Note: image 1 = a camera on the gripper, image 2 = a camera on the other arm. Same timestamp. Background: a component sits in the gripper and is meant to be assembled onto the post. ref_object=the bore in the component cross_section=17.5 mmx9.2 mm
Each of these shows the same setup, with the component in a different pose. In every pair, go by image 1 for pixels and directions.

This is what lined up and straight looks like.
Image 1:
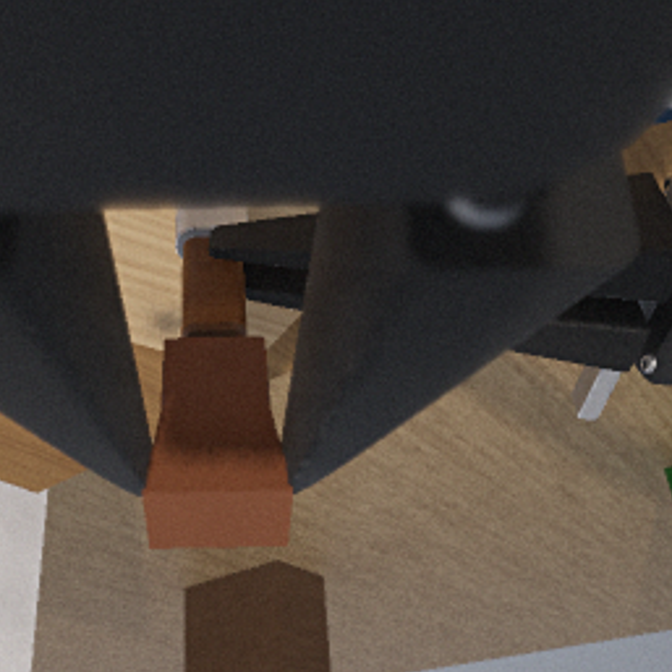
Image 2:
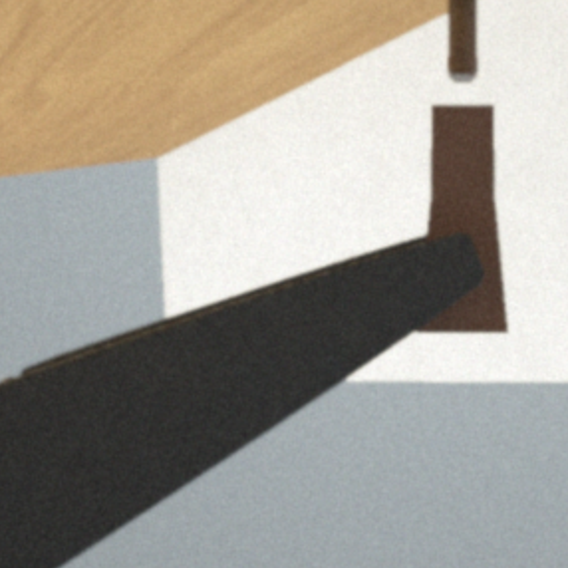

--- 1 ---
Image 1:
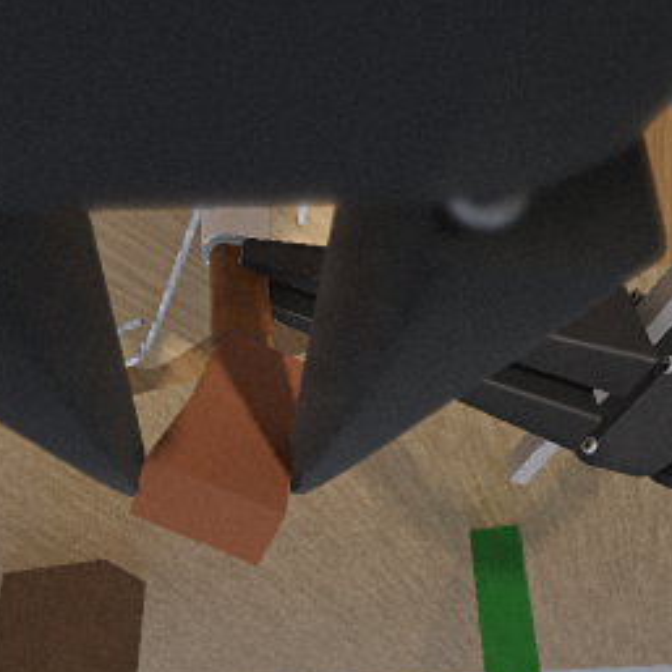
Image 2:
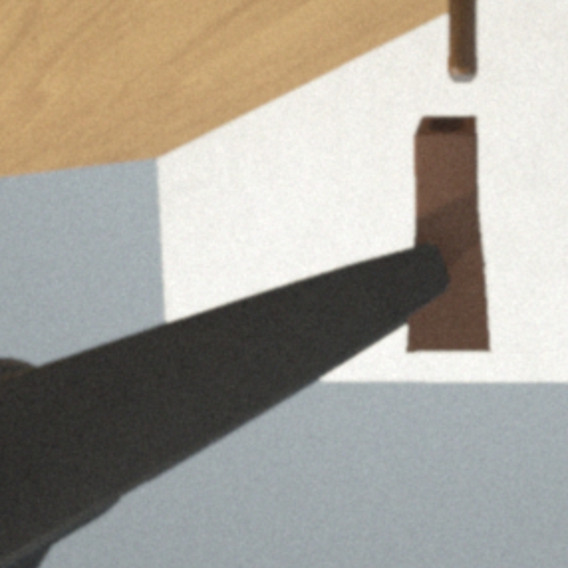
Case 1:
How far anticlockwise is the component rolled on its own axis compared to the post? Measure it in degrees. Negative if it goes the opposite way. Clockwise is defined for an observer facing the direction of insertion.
1

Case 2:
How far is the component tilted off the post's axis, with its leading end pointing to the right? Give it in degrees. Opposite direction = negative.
17
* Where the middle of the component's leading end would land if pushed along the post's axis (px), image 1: (259, 337)
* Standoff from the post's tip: 11.6 mm

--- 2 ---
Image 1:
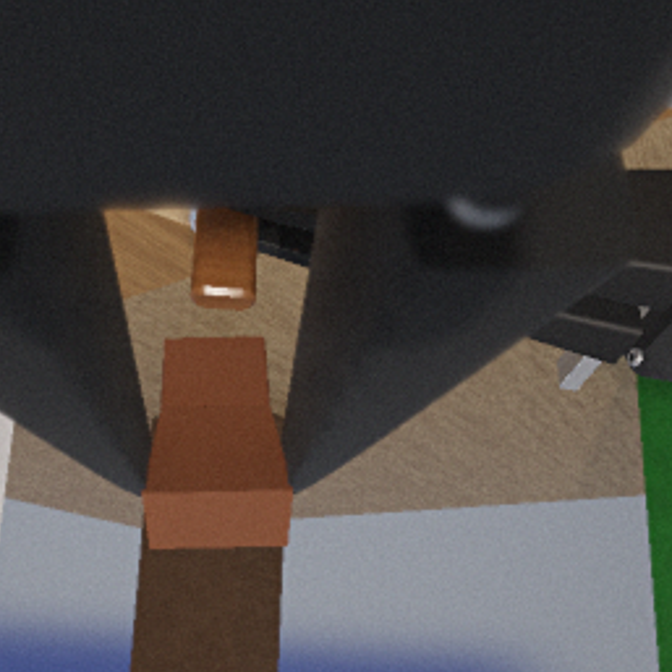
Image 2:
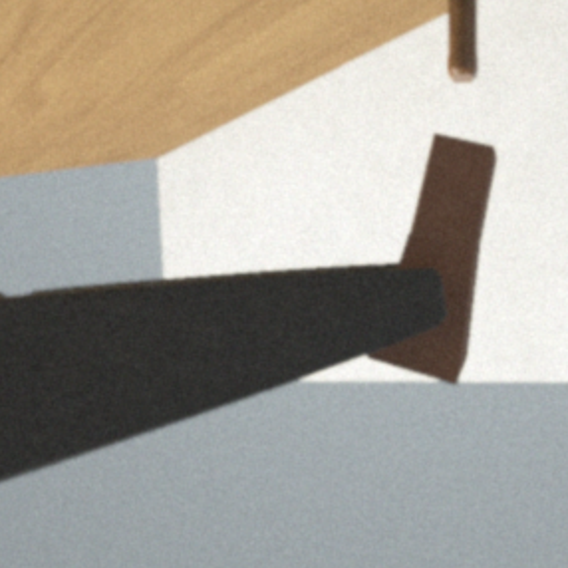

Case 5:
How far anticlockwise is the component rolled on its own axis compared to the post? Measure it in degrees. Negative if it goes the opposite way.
5

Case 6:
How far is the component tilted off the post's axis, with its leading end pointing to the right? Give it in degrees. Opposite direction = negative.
-3
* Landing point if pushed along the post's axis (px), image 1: (217, 305)
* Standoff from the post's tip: 16.3 mm
